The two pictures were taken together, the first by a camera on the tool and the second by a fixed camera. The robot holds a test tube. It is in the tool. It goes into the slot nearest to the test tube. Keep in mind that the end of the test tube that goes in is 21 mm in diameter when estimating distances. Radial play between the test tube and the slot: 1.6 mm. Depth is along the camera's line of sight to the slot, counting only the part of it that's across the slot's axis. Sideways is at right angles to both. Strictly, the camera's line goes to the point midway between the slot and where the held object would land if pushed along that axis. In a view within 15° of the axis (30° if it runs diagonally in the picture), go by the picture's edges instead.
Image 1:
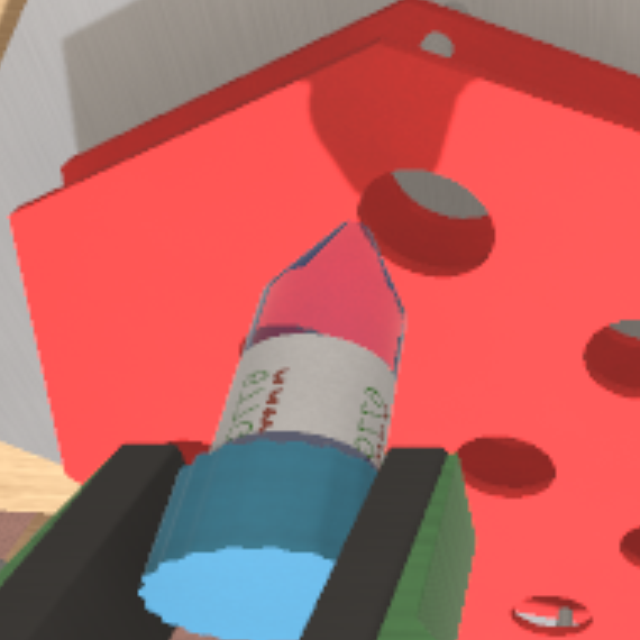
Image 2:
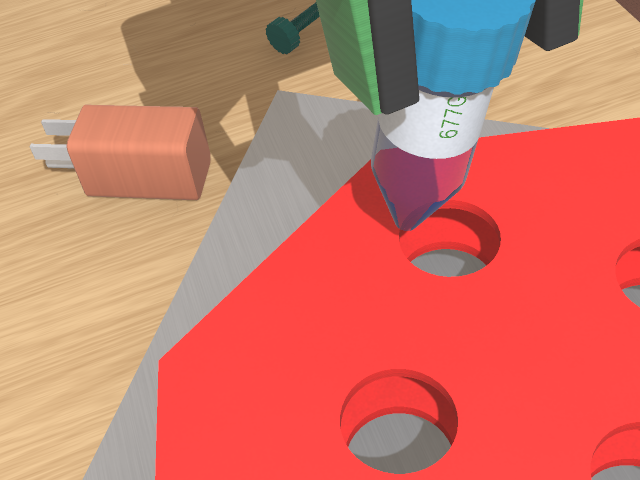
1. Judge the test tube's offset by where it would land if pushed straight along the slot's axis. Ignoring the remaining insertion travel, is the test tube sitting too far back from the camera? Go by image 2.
No.

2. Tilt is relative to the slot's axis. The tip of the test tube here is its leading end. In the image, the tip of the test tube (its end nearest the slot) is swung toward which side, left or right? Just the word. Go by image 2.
left

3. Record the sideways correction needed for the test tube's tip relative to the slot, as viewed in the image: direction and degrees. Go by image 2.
Right, 9°

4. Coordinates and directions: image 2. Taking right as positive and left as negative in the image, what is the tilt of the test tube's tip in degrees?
-9°

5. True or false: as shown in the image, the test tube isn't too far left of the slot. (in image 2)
False
